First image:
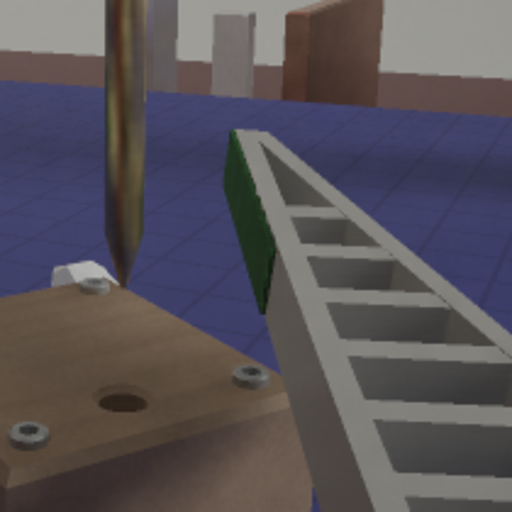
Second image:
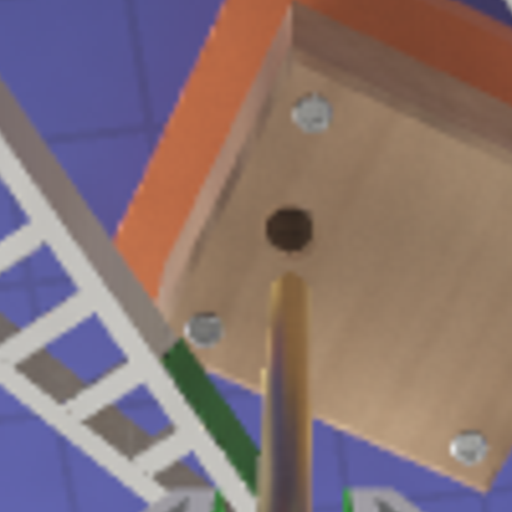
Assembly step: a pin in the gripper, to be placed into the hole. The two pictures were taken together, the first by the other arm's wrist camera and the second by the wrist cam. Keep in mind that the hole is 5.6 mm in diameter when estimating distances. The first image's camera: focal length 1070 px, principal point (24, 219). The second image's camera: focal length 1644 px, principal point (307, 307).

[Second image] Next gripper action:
It's lined up and straight, so slide it straight in.
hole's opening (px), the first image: (123, 397)
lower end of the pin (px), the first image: (123, 288)
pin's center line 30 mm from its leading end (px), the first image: (125, 15)
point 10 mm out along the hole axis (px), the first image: (123, 316)
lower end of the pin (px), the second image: (290, 272)
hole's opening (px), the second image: (289, 231)
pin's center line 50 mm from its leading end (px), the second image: (284, 484)
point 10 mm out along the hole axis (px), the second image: (288, 260)
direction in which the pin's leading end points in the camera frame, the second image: [0.00, -0.36, 0.93]
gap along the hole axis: 13 mm
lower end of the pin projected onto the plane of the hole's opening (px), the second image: (291, 234)
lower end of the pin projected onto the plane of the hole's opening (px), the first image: (122, 396)
